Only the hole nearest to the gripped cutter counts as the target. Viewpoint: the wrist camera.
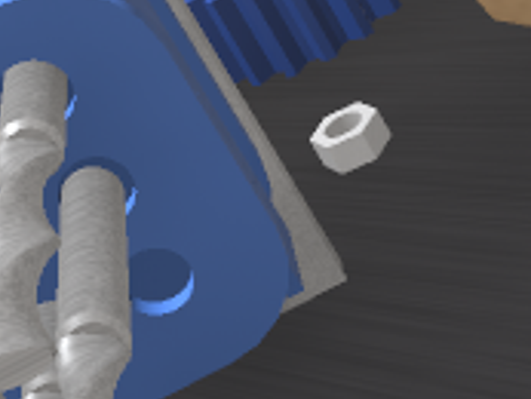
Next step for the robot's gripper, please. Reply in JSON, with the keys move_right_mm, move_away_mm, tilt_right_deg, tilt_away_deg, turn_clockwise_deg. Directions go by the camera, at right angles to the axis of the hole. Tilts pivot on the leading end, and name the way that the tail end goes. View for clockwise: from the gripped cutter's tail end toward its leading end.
{"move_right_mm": 0.6, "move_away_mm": 0.4, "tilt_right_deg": 0, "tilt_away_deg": 0, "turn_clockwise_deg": 0}
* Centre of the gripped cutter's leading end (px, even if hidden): (92, 192)
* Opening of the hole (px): (96, 192)
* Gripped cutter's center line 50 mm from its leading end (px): (93, 385)
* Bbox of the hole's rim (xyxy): [58, 157, 135, 226]
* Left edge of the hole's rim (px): (57, 192)
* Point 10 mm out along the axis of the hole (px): (97, 223)
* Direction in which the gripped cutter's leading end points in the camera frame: [-0.05, -0.36, 0.93]
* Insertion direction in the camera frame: [-0.04, -0.36, 0.93]
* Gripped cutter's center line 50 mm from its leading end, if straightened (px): (93, 385)
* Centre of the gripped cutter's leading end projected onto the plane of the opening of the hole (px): (92, 189)
